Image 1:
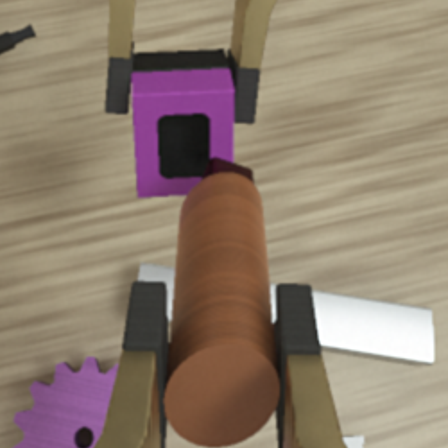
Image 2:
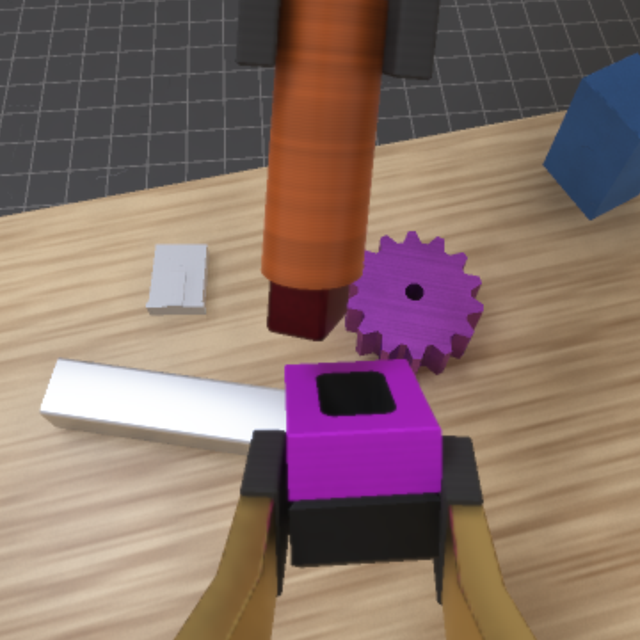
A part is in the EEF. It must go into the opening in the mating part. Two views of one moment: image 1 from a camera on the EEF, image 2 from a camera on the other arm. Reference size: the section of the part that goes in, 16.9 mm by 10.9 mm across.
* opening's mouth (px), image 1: (184, 146)
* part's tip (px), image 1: (220, 189)
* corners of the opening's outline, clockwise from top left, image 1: (156, 115), (210, 112), (210, 176), (159, 179)
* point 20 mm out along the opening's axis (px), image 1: (189, 197)
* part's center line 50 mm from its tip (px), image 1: (221, 355)
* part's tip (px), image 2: (308, 321)
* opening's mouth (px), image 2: (354, 392)
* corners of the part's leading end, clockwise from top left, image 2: (265, 331), (296, 303), (346, 313), (321, 342)
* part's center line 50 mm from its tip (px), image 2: (330, 48)
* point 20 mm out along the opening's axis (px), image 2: (351, 284)
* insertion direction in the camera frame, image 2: [0.03, 0.99, 0.12]
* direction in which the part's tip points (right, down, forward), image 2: [-0.08, 0.98, 0.18]
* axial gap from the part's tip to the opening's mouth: 12.2 mm
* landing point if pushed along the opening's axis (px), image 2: (309, 385)
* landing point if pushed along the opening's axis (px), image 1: (215, 159)
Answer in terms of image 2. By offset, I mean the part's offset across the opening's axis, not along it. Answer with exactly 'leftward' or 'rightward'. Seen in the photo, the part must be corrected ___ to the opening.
rightward
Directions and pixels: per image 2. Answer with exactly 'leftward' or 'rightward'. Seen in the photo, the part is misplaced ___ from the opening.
leftward
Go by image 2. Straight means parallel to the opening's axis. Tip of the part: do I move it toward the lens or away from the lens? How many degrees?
Toward the lens, 3°
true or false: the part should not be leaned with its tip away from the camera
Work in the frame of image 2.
true
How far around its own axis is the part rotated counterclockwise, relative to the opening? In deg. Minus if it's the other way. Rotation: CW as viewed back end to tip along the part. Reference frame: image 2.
-21
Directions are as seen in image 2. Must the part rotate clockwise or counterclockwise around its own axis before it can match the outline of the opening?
counterclockwise
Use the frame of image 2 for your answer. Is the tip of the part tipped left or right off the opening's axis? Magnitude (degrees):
left, 6°
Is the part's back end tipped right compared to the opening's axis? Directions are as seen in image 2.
yes
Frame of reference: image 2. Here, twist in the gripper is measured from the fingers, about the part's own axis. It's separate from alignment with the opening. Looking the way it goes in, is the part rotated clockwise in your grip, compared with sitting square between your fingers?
Yes
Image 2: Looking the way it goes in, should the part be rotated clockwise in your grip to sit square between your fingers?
No
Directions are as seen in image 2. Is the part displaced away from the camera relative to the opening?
Yes
